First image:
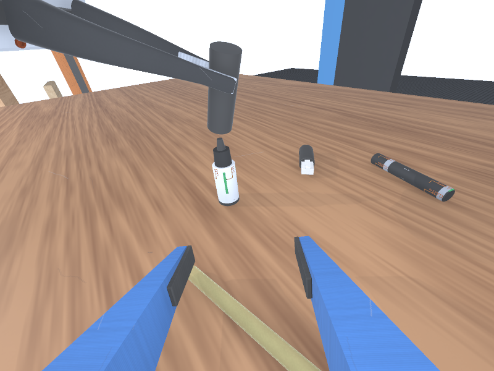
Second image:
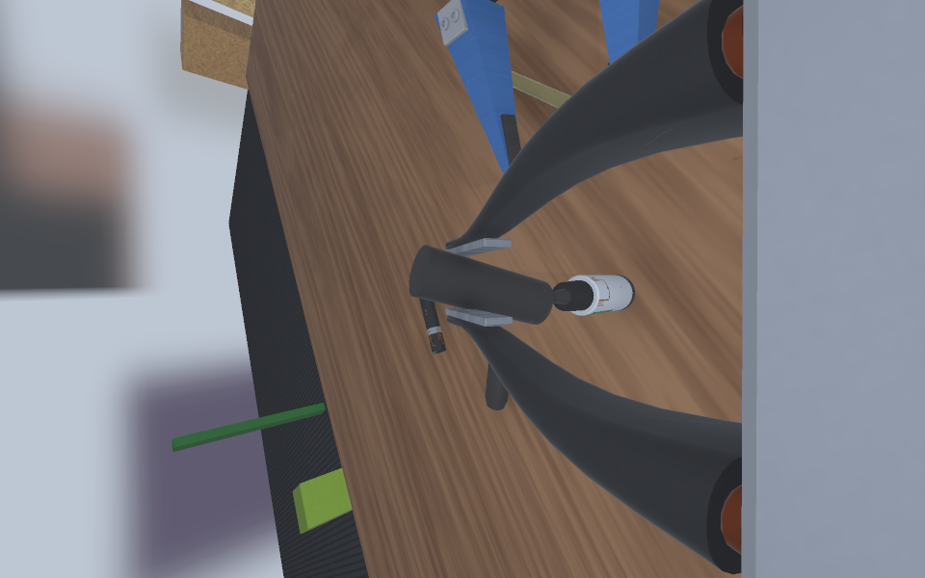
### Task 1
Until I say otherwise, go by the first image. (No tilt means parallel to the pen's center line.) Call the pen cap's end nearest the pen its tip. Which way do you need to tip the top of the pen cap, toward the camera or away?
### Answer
away

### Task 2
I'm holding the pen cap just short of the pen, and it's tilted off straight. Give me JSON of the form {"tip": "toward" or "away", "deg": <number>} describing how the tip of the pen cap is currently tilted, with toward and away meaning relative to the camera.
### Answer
{"tip": "away", "deg": 17.3}

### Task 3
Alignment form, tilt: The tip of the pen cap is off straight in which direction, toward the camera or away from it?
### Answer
The tip is off straight by 17.3° away from the camera.

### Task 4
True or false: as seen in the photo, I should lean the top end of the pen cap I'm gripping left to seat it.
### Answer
True

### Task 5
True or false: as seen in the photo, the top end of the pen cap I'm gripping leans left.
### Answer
False

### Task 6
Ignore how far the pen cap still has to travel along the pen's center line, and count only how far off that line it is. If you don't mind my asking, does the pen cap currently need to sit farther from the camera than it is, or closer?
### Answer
closer

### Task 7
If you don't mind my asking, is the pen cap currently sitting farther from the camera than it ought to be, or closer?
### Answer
farther

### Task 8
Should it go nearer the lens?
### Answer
Yes

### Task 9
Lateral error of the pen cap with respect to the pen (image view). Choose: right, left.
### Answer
Right

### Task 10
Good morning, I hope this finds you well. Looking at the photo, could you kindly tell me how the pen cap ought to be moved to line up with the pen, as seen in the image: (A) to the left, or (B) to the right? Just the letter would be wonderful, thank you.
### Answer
A

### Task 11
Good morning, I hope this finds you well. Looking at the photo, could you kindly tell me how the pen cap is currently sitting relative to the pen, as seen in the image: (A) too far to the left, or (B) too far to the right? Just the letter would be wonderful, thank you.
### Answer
B
